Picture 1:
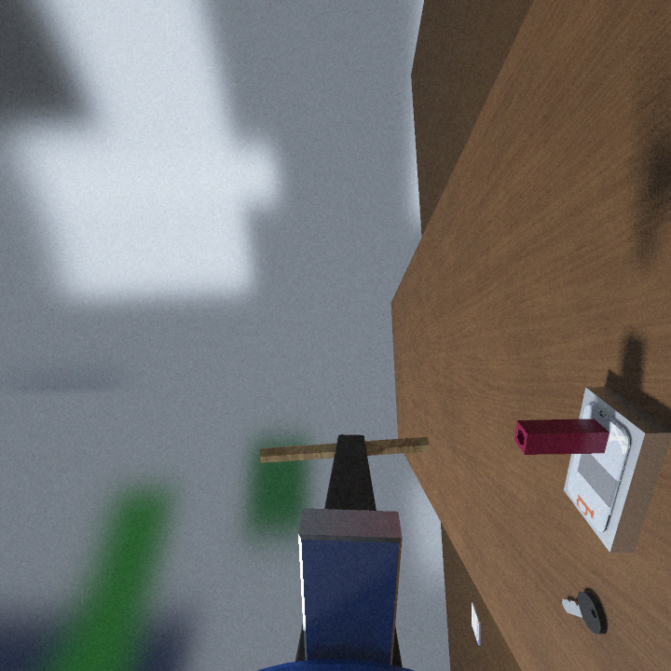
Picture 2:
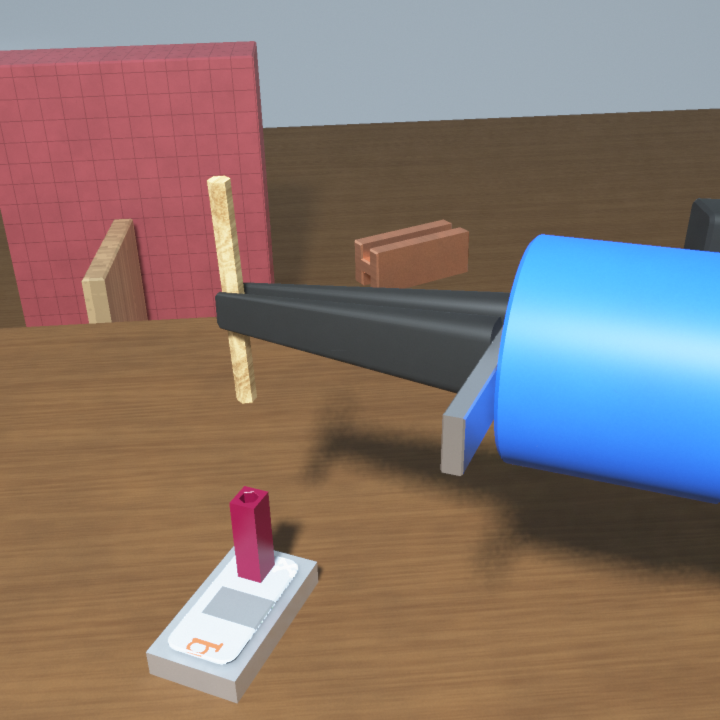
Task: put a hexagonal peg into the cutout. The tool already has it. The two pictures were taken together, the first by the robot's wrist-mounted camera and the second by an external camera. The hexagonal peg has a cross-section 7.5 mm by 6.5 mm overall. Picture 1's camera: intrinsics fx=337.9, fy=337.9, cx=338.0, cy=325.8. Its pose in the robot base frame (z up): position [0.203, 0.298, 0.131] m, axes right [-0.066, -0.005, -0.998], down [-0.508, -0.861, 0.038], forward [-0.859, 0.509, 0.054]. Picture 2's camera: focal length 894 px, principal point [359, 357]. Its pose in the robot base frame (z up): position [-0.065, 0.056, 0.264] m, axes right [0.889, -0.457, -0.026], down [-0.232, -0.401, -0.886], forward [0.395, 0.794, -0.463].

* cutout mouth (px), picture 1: [520, 437]
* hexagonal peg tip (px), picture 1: [428, 443]
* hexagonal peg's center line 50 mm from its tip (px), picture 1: [328, 450]
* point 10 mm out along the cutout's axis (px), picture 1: [500, 437]
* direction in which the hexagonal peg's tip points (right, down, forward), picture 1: [0.99, -0.09, -0.07]
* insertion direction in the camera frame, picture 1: [1.00, -0.04, -0.05]
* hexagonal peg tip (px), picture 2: [247, 398]
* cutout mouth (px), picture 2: [248, 497]
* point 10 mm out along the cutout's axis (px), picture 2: [246, 476]
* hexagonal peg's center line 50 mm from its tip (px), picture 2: [231, 276]
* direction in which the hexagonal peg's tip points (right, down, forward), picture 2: [0.04, 0.86, 0.51]
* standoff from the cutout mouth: 46.4 mm
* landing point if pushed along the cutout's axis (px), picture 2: [256, 499]
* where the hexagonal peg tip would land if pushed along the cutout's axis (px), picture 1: [524, 442]
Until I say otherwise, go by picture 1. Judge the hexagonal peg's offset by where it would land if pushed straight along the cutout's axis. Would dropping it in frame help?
No
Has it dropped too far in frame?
Yes
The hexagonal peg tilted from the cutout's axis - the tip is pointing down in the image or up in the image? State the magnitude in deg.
up, 3 deg
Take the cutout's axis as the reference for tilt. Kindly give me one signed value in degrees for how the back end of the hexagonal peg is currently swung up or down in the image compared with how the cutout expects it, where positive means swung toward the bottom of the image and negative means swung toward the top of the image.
+3°
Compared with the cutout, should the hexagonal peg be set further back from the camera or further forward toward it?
Further back
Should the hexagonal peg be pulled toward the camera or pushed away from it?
pushed
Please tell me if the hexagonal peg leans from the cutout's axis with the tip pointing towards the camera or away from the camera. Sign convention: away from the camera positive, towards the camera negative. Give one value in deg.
-2
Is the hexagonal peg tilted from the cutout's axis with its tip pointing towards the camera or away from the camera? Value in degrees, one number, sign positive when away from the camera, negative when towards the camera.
-2
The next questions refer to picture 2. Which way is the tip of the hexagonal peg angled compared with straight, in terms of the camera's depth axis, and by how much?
Away from the camera, 3°
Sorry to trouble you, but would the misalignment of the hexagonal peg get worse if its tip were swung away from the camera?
Yes
